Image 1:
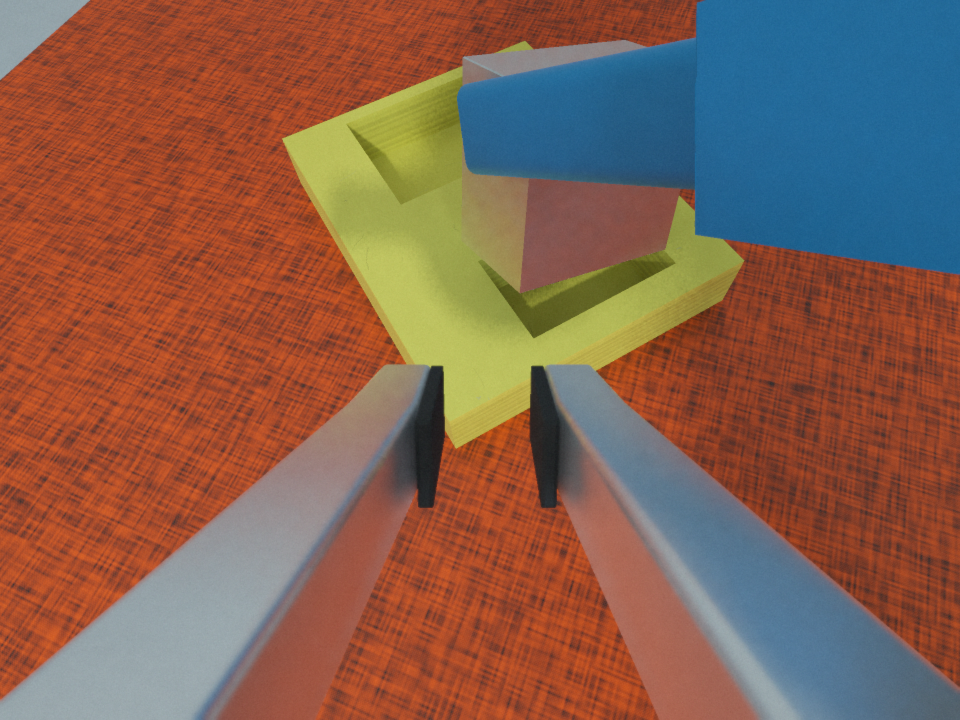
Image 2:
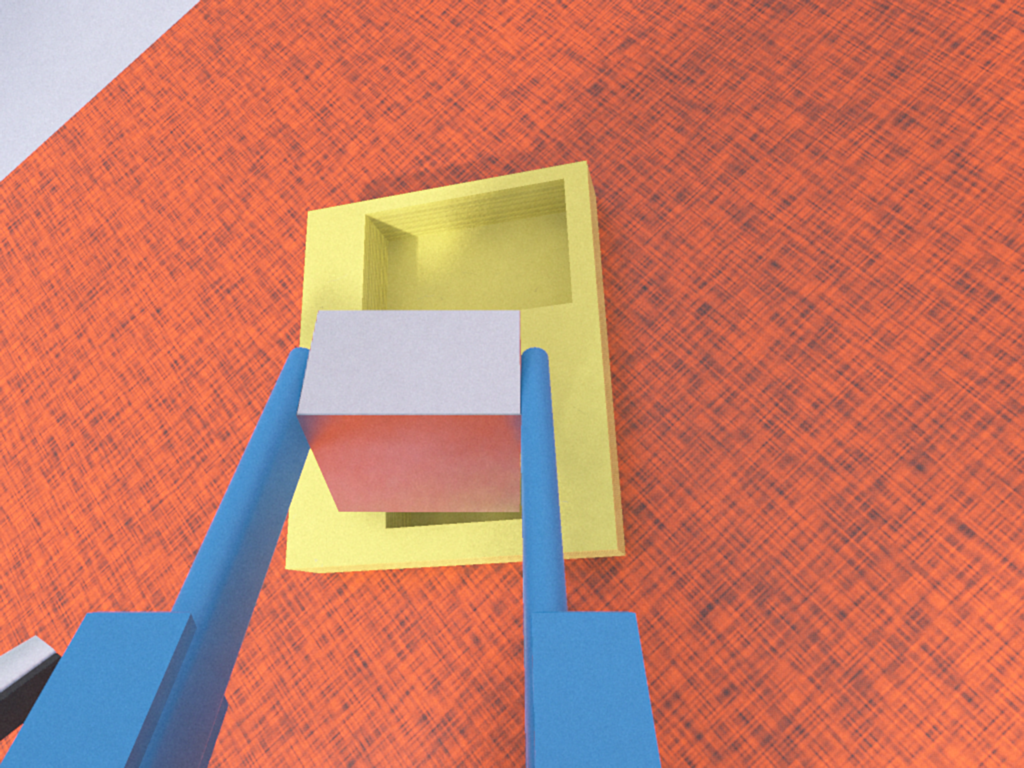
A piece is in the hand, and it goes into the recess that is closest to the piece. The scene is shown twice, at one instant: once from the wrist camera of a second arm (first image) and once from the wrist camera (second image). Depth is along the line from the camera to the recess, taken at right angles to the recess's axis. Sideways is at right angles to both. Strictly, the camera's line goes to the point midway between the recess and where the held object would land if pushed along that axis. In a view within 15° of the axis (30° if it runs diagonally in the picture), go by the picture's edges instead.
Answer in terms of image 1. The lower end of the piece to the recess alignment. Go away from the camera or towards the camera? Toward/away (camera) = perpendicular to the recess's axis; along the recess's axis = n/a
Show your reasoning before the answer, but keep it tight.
Image 1: leading end at [563, 245], recess at [576, 262]
Image 2: leading end at [432, 463], recess at [465, 468]
Let g be the gap along the axis, d the offset away from image 1's camera, and s the offset to the right in image 1
s ≈ -5.0 mm
In image 1 it looks 4.6 mm out along the axis: 0.61 g + 0.79 d + 0.02 s = 4.6
In image 2 it looks 4.0 mm across the axis (down is positive): -1.0 d + 0.1 s = 4.0
Solving: g = 13.5 mm, d = -4.5 mm
Answer: Away
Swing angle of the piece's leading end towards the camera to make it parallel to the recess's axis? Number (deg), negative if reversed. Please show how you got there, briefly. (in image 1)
If it were straight, the piece would be seen about 39° from end-on
It's seen about 62° from end-on
Its rear end leans 62 - 39 = 23° away from the camera, so its leading end points towards the camera
Answer: -23
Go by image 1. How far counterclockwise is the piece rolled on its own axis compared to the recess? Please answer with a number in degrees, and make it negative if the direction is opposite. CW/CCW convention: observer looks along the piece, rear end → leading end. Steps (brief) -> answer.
Across its leading end, its midline runs from [488, 266] to [629, 227]
Matched to the recess, that would run from [488, 266] to [629, 227]
So it's rolled about 0°
Answer: 0
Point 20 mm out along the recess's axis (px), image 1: [582, 223]
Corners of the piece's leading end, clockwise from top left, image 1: [461, 241], [597, 207], [665, 250], [519, 294]
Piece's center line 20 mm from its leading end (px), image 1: [570, 187]
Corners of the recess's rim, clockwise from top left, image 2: [387, 425], [545, 408], [551, 517], [385, 528]
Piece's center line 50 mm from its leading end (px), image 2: [416, 371]
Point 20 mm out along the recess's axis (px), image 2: [445, 456]
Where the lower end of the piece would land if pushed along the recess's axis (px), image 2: [446, 471]
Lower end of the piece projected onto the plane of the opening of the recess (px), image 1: [560, 270]
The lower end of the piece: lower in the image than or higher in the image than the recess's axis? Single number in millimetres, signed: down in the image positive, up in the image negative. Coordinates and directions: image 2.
3.9
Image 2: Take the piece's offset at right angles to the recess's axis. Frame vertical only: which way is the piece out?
Toward the bottom
